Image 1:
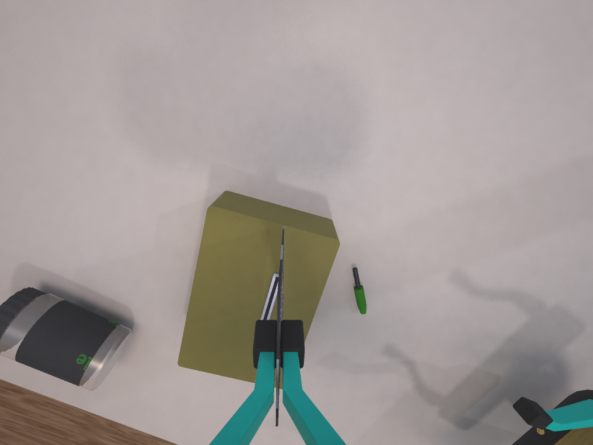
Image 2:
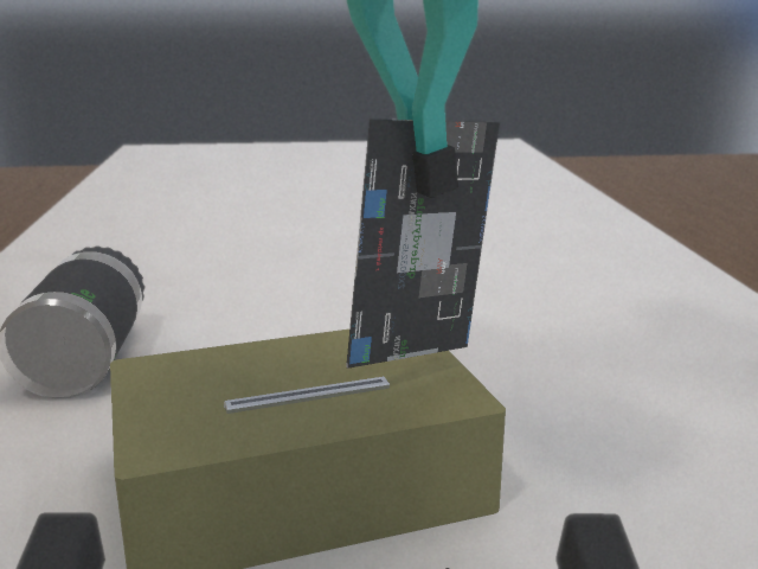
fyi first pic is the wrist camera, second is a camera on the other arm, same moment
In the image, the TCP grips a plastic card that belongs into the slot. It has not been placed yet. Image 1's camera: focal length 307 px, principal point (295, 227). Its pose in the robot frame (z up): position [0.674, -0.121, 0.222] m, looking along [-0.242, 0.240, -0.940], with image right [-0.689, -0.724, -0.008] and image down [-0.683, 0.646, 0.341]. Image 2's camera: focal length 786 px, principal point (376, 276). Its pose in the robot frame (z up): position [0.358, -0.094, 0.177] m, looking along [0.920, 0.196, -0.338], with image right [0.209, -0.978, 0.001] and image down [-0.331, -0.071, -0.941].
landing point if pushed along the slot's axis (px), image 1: (283, 264)
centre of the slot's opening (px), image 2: (308, 391)
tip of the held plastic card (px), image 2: (409, 357)
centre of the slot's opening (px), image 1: (267, 311)
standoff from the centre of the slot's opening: 0.85 cm
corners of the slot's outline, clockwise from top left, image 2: (230, 402), (381, 379), (383, 381), (231, 405)
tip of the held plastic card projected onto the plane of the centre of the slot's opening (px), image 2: (409, 377)
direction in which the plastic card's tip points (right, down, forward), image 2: [-0.10, 0.95, 0.31]
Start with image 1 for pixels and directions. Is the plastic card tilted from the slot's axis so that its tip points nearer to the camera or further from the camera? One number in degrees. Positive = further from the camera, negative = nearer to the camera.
6
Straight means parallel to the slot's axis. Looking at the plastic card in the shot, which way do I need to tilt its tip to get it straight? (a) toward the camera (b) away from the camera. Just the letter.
a
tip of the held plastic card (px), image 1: (282, 270)
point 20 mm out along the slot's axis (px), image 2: (307, 340)
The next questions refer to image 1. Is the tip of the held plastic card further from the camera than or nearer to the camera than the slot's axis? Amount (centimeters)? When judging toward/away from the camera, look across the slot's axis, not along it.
nearer, 3.74 cm
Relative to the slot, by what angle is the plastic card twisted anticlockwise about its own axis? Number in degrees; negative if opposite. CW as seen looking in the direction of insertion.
14
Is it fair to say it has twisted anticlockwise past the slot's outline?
Yes
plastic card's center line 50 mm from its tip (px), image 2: (425, 225)
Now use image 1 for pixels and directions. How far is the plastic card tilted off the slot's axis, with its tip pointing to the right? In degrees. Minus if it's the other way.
-1
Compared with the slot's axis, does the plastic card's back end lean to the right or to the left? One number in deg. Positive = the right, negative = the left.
1
